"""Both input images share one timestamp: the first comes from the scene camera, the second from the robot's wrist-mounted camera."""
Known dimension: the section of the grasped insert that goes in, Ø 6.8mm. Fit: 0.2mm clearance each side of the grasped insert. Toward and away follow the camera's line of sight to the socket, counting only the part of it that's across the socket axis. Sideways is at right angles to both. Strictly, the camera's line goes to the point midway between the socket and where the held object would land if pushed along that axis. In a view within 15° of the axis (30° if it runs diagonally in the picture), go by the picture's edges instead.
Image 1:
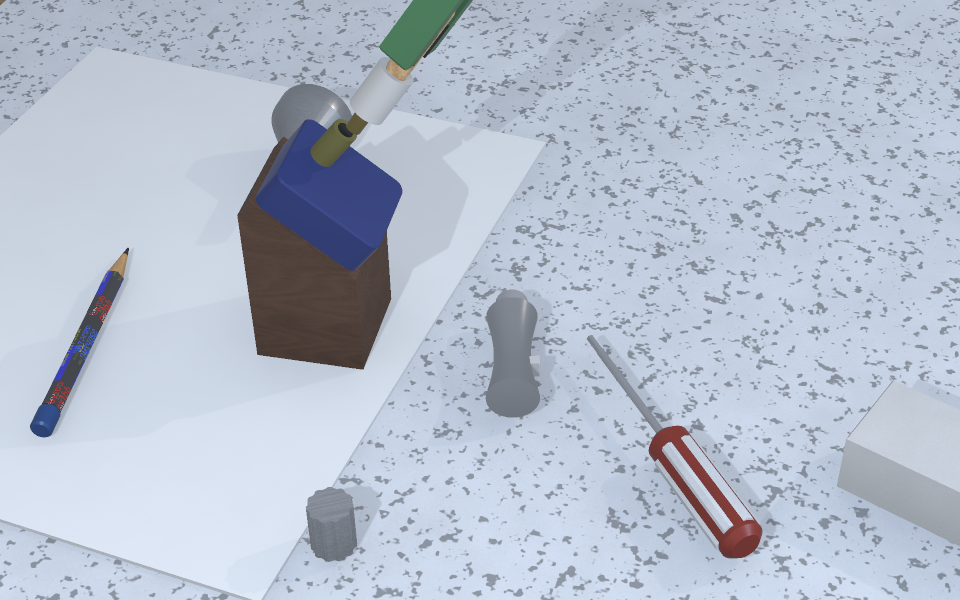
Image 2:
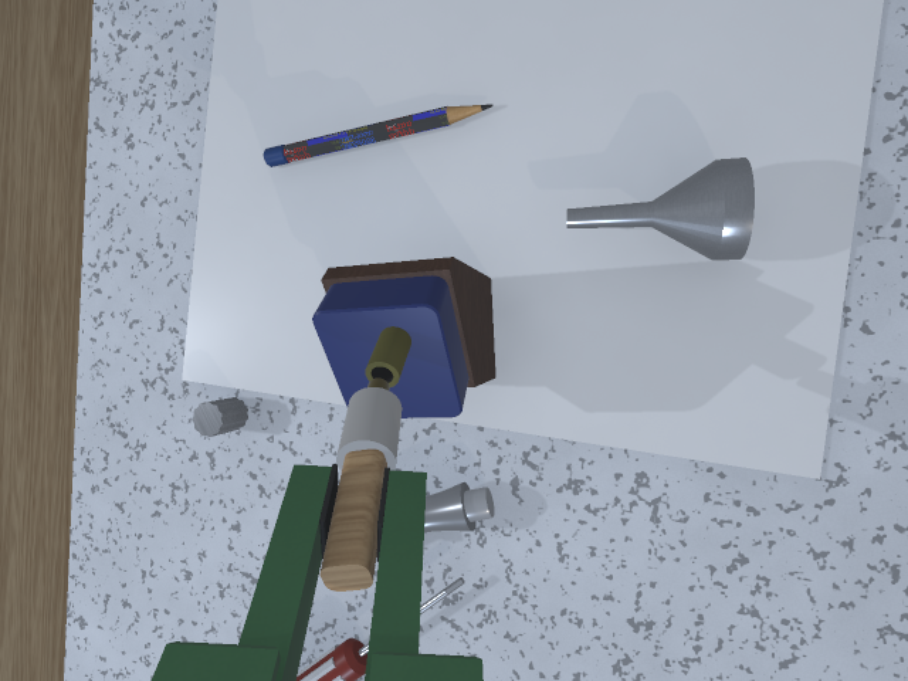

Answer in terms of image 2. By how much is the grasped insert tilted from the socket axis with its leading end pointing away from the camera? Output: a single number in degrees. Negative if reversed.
8
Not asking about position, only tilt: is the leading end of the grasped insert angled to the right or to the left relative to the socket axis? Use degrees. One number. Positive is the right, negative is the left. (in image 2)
-7
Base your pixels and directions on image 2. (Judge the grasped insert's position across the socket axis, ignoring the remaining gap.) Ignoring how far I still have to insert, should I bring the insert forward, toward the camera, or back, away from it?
I should bring it forward.
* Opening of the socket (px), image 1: (345, 130)
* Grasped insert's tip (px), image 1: (352, 129)
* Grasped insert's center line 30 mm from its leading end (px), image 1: (393, 75)
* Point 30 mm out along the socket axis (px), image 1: (386, 84)
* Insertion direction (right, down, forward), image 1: [-0.59, 0.52, 0.62]
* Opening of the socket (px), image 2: (382, 375)
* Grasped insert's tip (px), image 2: (378, 386)
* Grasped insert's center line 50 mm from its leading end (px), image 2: (356, 517)
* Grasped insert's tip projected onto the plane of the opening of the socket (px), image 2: (381, 379)
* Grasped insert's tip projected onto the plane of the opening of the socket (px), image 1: (348, 133)
